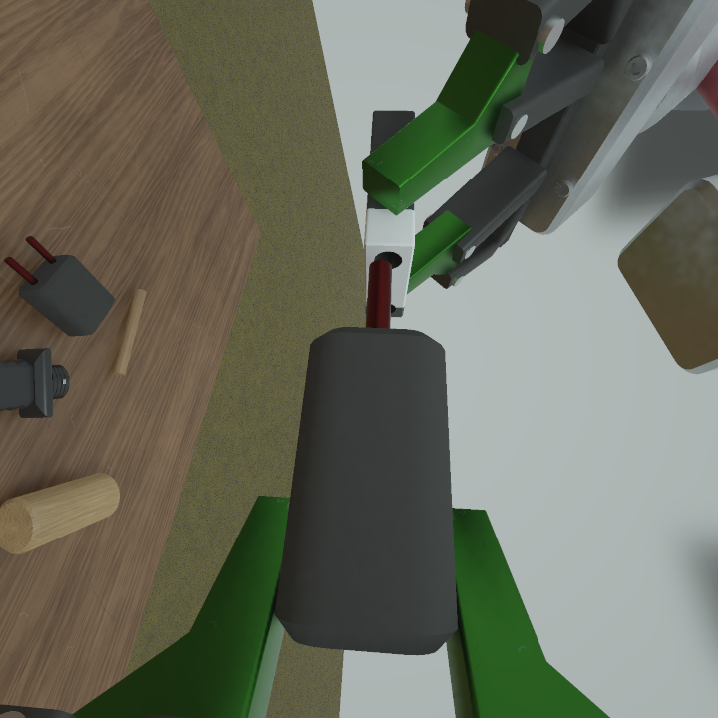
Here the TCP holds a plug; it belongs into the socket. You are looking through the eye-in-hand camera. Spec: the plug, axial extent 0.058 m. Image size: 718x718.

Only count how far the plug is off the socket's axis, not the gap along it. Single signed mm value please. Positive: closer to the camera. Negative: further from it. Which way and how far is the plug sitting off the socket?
2
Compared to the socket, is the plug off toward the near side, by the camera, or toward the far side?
Toward the near side, 2 mm.
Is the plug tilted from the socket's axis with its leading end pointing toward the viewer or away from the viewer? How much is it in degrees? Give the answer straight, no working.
away, 3 deg
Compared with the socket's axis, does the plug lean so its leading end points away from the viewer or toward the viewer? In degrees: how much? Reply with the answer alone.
away, 3 deg
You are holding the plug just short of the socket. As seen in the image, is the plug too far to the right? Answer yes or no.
No
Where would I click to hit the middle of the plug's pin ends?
[379, 294]
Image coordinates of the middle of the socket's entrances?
[386, 287]
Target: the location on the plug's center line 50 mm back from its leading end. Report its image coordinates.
[367, 557]
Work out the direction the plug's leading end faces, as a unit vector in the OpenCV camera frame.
[0.06, -0.90, 0.42]
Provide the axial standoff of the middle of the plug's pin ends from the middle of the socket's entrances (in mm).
3 mm
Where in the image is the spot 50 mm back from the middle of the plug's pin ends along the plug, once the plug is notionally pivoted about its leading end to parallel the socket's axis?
[367, 556]
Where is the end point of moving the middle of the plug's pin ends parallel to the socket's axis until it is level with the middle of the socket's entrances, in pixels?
[379, 281]
